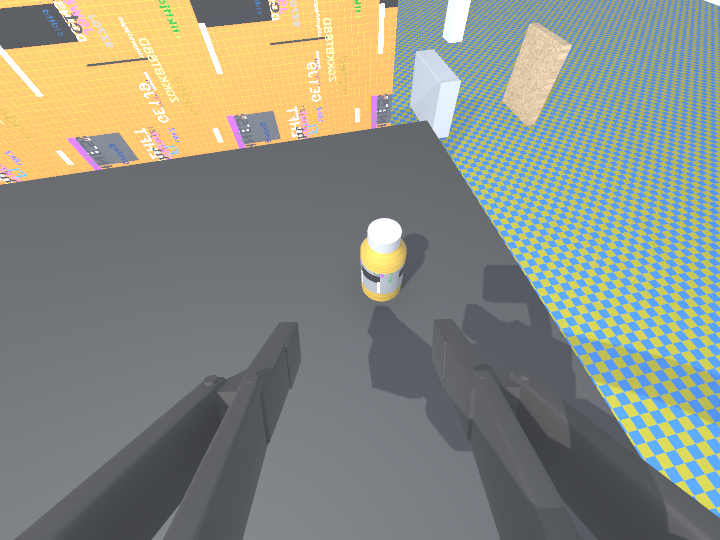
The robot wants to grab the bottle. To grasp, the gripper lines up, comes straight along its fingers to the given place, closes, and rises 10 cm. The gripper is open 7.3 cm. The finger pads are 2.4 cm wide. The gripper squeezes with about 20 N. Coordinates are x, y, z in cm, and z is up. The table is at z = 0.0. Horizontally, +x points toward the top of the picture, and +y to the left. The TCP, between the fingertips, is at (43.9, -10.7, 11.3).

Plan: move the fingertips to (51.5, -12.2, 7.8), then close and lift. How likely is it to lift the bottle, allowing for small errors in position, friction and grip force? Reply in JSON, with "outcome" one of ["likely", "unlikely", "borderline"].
{"outcome": "unlikely"}

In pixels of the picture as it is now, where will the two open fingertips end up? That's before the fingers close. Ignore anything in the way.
(337, 265) and (430, 263)
